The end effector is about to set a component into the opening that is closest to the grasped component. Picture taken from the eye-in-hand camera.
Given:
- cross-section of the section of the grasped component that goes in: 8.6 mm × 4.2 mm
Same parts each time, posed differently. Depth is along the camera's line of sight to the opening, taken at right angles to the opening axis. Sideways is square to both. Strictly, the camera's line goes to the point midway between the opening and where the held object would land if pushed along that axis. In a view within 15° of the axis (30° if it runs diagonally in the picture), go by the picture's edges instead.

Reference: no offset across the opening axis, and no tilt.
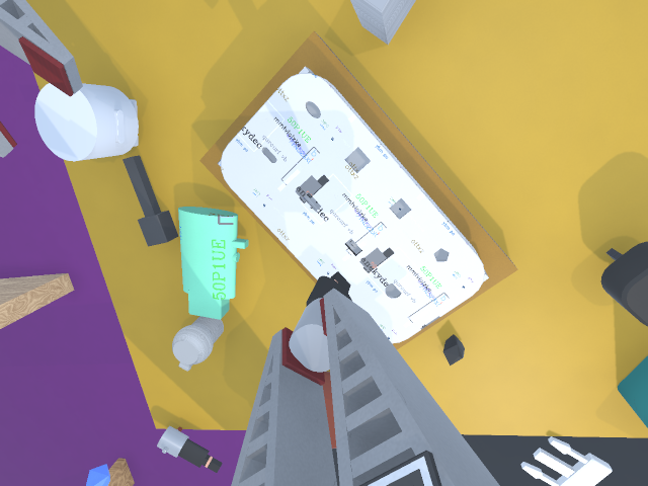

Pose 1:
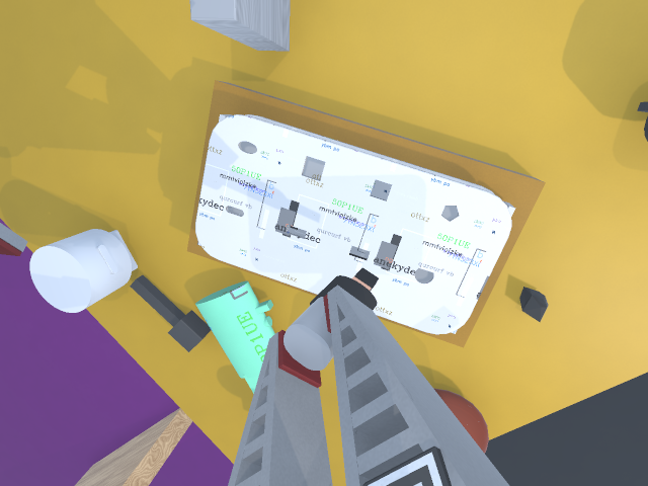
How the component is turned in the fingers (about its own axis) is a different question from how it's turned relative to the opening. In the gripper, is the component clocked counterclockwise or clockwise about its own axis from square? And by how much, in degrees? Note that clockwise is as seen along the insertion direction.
Counterclockwise, 21°
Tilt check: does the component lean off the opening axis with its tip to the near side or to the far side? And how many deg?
Near side, 8°
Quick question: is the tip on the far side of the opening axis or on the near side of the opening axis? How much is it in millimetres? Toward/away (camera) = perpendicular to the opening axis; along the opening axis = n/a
Near side, 2 mm
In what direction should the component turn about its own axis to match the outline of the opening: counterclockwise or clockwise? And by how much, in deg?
Counterclockwise, 9°
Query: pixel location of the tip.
(368, 276)
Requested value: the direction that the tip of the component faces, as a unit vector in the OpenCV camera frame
[0.46, -0.36, 0.82]

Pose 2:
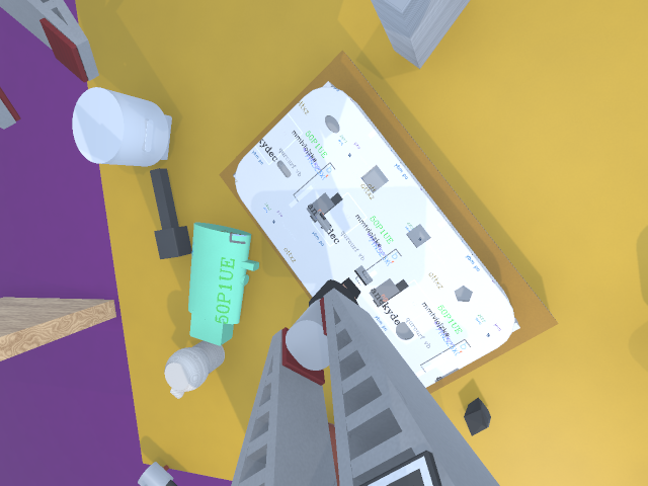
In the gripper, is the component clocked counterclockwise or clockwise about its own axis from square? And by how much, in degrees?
0°
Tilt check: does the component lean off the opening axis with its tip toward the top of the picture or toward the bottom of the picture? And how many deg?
Up, 6°
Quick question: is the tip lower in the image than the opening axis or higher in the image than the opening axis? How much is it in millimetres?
0 mm
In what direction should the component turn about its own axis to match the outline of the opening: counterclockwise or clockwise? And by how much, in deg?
Clockwise, 2°
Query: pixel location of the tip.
(351, 286)
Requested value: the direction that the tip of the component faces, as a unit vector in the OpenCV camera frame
[0.30, -0.24, 0.92]

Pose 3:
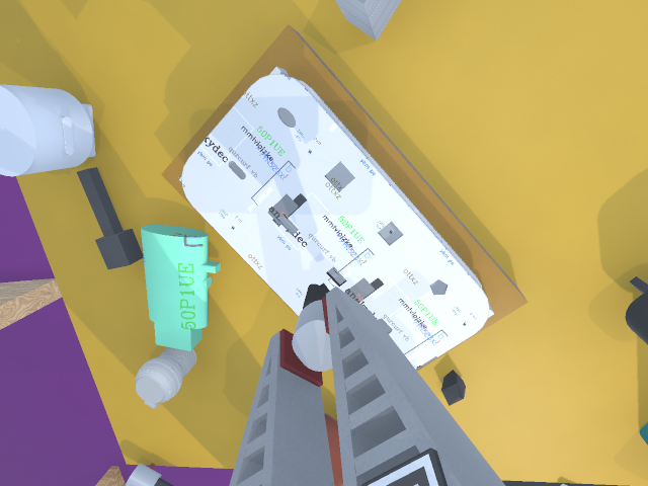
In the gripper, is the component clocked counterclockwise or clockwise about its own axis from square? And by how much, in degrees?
Clockwise, 6°
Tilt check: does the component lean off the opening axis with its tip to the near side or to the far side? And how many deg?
Far side, 10°
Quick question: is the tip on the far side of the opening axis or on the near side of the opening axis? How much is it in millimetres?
Far side, 3 mm
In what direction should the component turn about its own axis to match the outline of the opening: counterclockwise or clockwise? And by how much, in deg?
Counterclockwise, 6°
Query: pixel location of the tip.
(325, 292)
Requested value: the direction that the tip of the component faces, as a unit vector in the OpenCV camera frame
[0.03, -0.19, 0.98]

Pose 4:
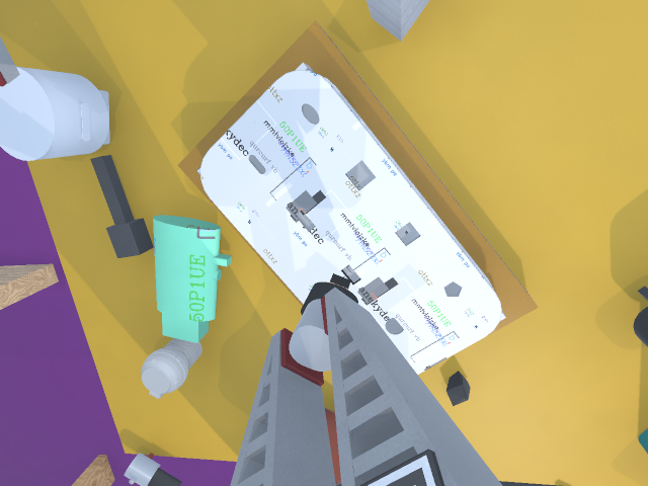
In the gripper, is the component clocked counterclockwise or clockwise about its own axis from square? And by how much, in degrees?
Counterclockwise, 28°
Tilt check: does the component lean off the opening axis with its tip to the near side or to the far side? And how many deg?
0°
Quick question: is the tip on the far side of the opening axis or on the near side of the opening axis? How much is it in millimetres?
Near side, 2 mm
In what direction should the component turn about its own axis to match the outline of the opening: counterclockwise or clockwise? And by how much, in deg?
Clockwise, 30°
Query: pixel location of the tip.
(340, 280)
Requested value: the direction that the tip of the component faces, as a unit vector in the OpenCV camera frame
[0.18, -0.31, 0.93]

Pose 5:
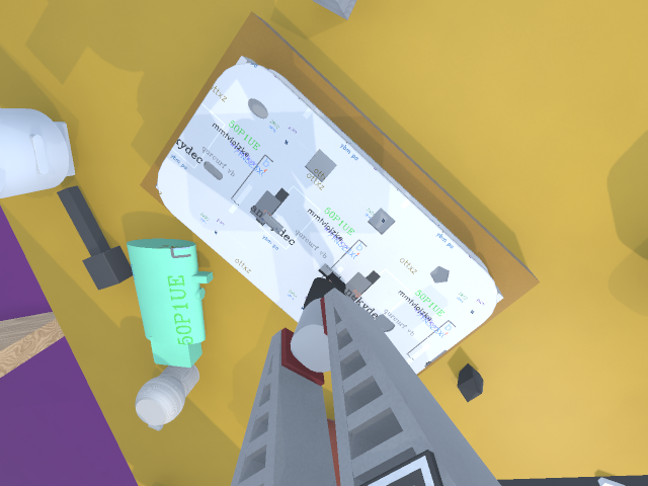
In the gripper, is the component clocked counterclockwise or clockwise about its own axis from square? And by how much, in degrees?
Counterclockwise, 4°
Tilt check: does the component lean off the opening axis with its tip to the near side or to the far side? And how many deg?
Far side, 1°
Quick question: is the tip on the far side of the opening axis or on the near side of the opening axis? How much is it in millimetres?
Far side, 2 mm
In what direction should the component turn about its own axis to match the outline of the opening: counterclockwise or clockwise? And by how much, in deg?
Counterclockwise, 2°
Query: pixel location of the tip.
(336, 280)
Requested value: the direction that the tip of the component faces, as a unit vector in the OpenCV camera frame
[0.13, -0.31, 0.94]

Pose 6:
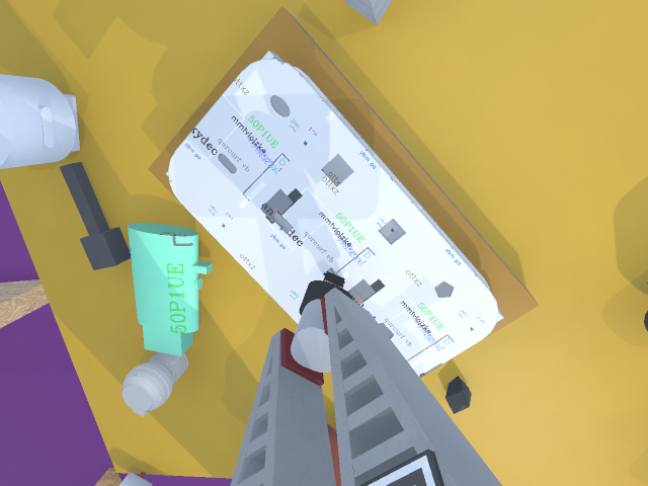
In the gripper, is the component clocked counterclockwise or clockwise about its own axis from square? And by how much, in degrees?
Counterclockwise, 24°
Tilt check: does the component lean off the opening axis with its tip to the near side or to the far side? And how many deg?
0°
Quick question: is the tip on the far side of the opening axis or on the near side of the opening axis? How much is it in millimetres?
0 mm
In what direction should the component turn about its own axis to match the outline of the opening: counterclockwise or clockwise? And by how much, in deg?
Clockwise, 24°
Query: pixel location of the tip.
(334, 278)
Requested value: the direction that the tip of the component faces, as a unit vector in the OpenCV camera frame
[0.11, -0.34, 0.93]

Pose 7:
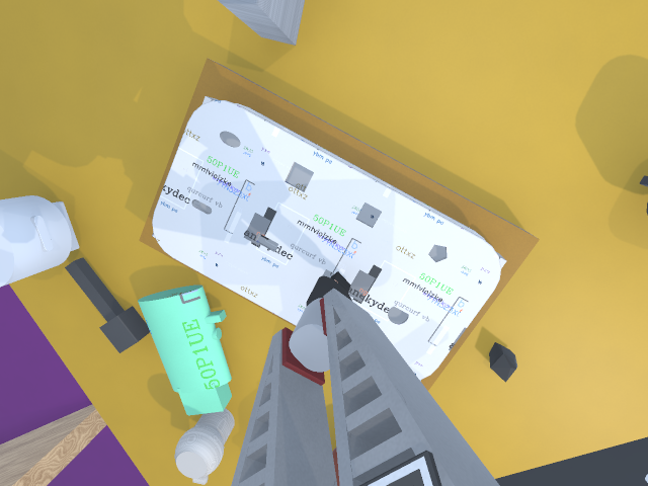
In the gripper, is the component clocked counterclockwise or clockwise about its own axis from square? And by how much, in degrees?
0°
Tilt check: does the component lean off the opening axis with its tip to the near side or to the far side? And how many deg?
Near side, 4°
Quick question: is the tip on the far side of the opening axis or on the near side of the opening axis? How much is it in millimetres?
Near side, 2 mm
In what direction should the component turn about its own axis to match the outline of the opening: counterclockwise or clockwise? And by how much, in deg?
Counterclockwise, 20°
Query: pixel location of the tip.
(341, 280)
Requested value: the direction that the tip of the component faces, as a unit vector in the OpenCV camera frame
[0.18, -0.31, 0.93]
